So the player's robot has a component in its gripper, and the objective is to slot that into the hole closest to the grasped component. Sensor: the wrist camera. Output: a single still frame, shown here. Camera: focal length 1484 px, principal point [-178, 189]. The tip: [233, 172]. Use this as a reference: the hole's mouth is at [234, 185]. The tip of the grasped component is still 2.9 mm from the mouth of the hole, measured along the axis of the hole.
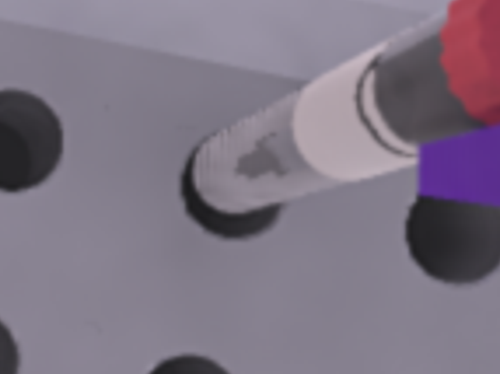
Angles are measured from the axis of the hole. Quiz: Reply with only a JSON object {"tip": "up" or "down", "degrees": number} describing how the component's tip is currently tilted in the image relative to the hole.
{"tip": "down", "degrees": 2}
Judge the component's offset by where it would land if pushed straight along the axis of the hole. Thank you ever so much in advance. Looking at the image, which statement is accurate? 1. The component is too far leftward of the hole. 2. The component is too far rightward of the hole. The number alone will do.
1
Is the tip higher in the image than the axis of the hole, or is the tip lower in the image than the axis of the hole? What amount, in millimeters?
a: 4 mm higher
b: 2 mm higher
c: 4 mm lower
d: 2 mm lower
b
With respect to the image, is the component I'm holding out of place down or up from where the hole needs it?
up
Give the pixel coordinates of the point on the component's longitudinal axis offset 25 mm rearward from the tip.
[280, 153]
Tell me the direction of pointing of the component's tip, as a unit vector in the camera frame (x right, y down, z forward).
[0.04, 0.09, 1.00]
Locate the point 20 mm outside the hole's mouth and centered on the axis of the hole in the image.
[270, 177]
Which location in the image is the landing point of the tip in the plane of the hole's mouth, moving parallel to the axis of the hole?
[228, 173]
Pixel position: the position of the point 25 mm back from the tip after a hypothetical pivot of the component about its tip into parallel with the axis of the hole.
[280, 160]
